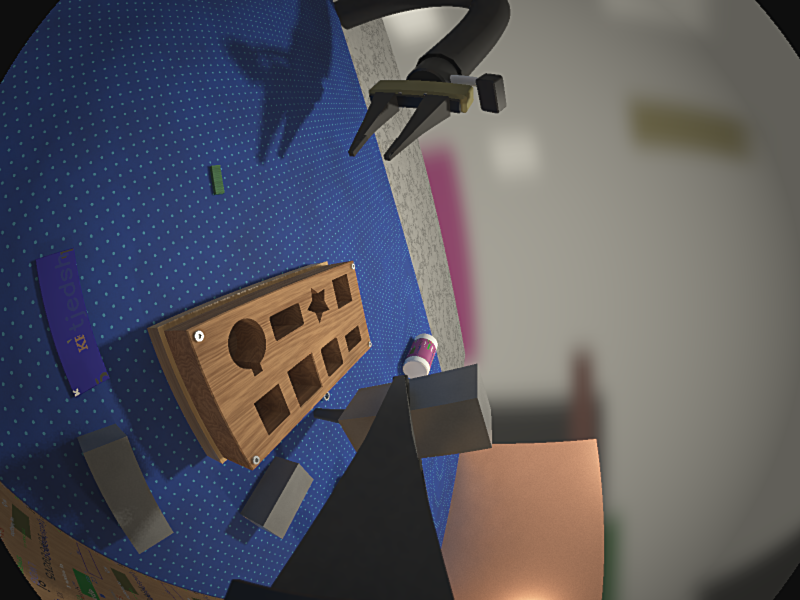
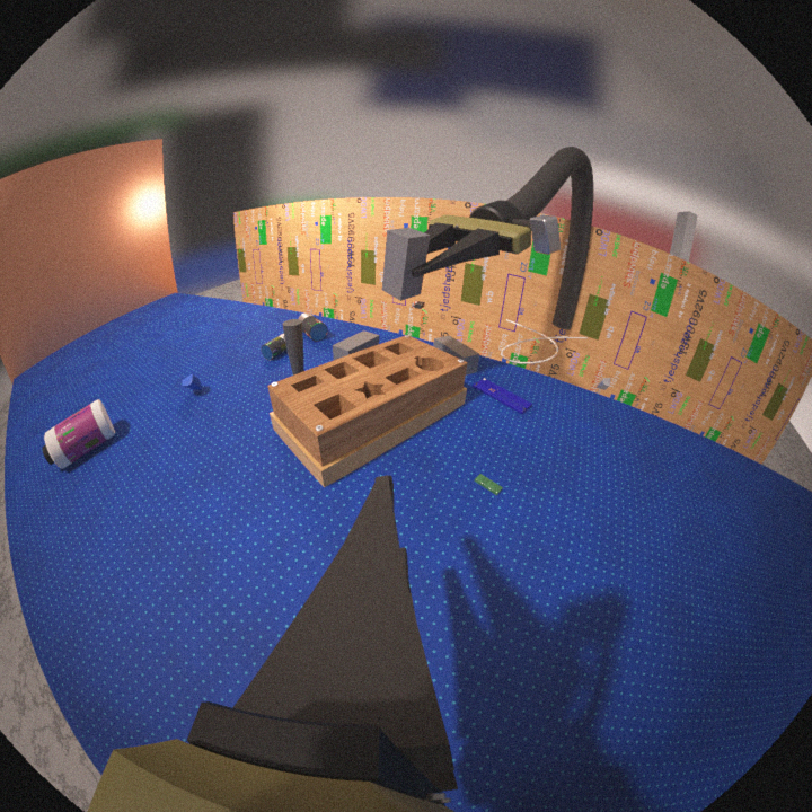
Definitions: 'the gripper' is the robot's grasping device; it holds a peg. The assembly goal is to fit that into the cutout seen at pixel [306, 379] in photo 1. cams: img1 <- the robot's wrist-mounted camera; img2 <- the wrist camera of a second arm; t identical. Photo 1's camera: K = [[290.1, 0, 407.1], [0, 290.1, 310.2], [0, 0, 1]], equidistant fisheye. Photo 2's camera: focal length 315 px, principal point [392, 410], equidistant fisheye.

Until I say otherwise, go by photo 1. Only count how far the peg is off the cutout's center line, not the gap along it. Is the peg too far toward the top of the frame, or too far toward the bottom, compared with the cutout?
Too far toward the bottom

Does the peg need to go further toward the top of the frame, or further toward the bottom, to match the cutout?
Further toward the top

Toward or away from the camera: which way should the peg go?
Away from the camera

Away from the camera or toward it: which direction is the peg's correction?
Away from the camera.

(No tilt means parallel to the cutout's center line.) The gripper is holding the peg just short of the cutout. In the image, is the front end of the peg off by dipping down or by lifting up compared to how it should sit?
down

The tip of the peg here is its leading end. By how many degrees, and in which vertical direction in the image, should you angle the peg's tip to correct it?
12° up
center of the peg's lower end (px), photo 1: [360, 425]
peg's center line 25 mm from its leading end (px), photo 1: [402, 419]
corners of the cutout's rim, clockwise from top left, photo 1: [287, 372], [311, 353], [322, 386], [301, 407]
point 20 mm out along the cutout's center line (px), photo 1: [327, 381]
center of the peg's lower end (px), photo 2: [401, 292]
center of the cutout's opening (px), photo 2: [372, 358]
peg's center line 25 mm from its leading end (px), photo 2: [403, 271]
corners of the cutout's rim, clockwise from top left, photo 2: [352, 357], [374, 349], [392, 359], [369, 367]
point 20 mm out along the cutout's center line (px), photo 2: [372, 341]
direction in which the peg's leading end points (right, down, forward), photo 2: [-0.09, 0.66, 0.74]
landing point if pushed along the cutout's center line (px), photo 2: [398, 348]
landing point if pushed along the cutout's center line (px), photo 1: [273, 410]

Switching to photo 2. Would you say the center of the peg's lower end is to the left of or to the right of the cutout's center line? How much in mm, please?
29.3 mm right
